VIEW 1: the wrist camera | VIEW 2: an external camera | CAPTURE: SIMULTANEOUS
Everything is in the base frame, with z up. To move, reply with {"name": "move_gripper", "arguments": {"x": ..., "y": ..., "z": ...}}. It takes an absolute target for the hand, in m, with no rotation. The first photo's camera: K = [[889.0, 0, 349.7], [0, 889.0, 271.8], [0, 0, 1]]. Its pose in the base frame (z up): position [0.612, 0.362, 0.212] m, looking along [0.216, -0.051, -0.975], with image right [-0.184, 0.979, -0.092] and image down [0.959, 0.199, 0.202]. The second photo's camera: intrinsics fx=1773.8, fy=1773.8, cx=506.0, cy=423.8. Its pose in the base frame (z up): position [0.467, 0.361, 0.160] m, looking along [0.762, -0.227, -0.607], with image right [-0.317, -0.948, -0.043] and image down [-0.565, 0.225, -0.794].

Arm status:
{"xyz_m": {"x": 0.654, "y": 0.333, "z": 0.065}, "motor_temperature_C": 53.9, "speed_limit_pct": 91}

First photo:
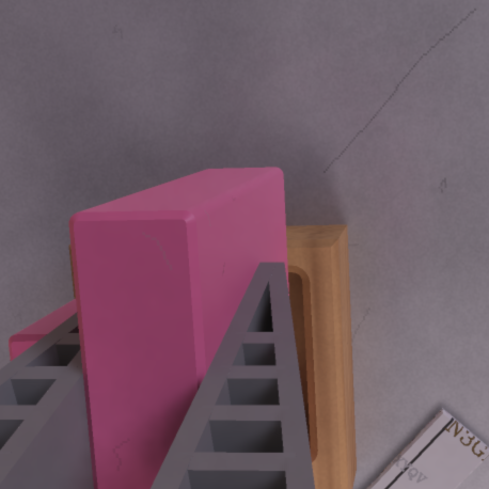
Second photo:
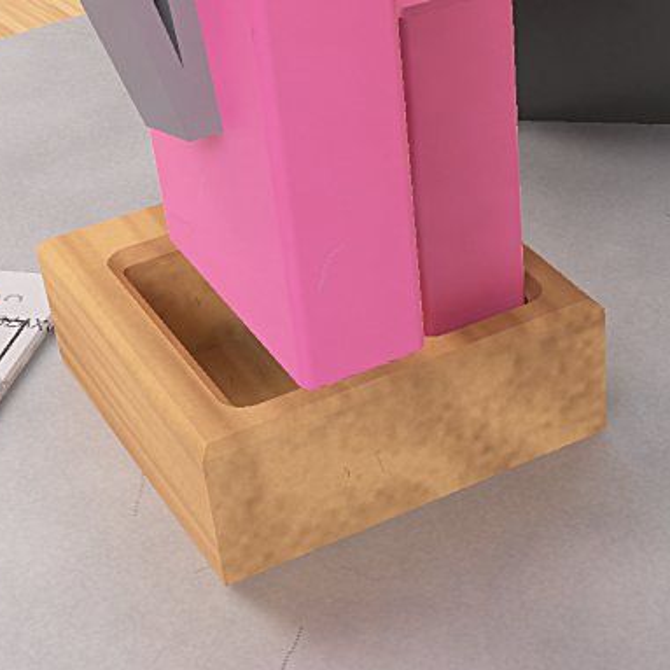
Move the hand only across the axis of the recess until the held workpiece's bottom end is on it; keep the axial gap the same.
{"name": "move_gripper", "arguments": {"x": 0.679, "y": 0.338, "z": 0.065}}
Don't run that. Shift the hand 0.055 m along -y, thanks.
{"name": "move_gripper", "arguments": {"x": 0.654, "y": 0.278, "z": 0.065}}
